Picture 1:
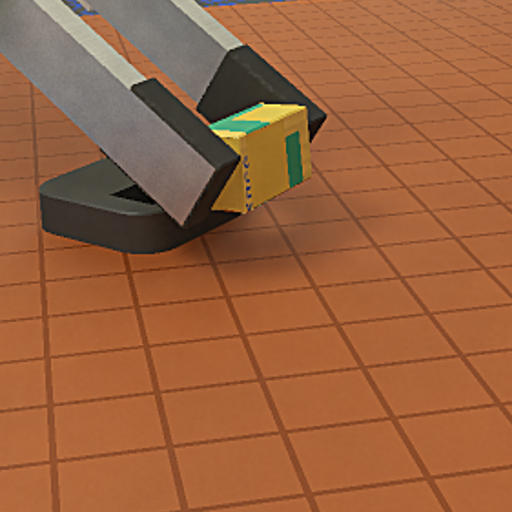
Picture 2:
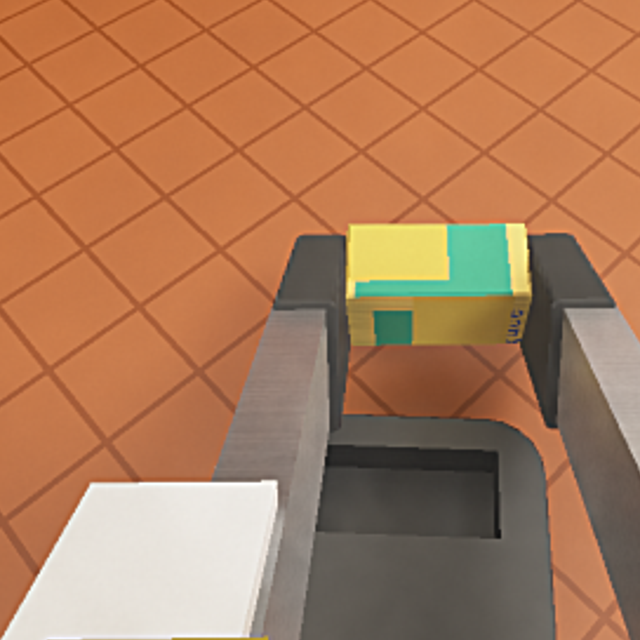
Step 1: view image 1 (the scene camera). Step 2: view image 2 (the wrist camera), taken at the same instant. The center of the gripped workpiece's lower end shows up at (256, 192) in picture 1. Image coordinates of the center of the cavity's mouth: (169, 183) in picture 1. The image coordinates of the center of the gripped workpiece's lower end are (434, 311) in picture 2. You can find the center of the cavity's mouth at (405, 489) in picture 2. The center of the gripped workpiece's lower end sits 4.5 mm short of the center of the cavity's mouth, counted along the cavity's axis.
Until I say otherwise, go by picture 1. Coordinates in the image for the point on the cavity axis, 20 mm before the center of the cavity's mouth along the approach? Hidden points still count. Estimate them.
(165, 117)

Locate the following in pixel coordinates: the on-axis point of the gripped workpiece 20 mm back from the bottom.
(250, 122)

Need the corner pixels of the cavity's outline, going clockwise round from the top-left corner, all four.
(109, 195), (184, 163), (226, 171), (152, 204)

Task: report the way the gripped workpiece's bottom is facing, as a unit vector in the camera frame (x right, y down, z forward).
[0.09, 0.96, 0.25]

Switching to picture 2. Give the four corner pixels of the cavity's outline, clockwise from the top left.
(316, 443), (498, 450), (500, 539), (306, 531)

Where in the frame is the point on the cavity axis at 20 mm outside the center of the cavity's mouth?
(405, 446)

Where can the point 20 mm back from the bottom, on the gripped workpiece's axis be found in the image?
(437, 260)

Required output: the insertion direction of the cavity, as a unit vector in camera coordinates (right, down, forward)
[-0.01, 0.61, 0.79]

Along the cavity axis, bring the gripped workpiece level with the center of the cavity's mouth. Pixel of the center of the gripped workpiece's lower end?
(433, 322)

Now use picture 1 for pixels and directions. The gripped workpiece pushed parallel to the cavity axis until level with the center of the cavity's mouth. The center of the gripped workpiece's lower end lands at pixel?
(257, 208)

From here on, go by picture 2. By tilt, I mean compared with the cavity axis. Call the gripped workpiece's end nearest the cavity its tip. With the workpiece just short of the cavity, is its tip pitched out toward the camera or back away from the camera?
Back away from the camera

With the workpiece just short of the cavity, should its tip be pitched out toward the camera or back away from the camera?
Out toward the camera

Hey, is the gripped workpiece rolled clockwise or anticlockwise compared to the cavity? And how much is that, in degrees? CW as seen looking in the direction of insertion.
anticlockwise, 2.8°

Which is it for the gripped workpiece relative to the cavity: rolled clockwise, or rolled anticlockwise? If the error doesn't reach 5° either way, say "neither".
neither

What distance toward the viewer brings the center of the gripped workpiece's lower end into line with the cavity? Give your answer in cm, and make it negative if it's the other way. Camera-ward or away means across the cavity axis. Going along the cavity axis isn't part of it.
3.6

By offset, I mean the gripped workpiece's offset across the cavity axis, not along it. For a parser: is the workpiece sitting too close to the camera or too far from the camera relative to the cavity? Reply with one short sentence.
It is too far from the camera.

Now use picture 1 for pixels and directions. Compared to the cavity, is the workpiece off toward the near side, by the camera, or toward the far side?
Toward the near side, 26 mm.

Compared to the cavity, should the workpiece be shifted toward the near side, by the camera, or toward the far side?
Toward the far side, 26 mm.

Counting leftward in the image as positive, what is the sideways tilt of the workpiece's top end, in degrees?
2.9°

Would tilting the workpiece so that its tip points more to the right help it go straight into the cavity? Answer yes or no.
no
